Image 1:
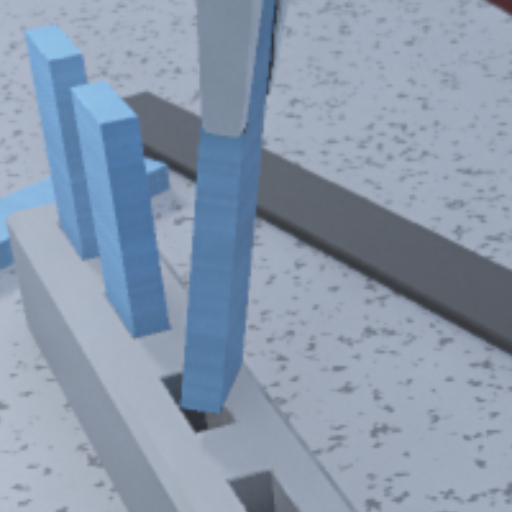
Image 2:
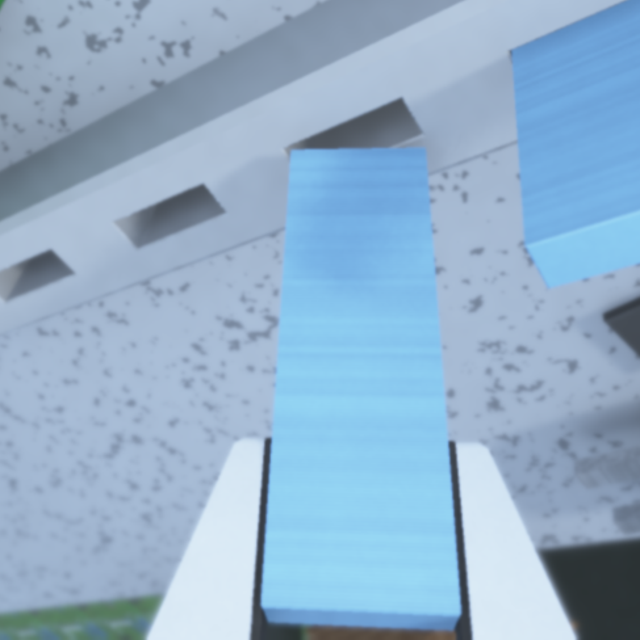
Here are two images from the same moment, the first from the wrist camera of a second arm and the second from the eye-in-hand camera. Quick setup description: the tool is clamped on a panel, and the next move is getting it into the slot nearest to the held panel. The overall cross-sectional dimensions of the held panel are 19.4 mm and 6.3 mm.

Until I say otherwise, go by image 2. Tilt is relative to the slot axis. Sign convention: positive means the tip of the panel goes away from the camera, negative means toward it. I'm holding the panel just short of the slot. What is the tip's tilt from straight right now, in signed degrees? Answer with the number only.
-9

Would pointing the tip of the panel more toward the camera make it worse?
Yes

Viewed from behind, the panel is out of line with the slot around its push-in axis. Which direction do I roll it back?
Counterclockwise

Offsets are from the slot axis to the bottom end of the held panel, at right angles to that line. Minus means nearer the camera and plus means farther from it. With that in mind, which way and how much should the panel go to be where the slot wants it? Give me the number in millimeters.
-2.2 mm

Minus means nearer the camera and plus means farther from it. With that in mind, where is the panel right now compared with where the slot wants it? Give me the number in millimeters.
+2.2 mm

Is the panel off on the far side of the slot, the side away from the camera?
Yes

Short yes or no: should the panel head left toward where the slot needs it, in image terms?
Yes

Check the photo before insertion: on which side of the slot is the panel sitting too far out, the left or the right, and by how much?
The right, 1.5 mm

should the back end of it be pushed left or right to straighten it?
left

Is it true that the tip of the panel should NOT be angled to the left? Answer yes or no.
yes

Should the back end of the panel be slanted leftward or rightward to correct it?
It should be slanted leftward.
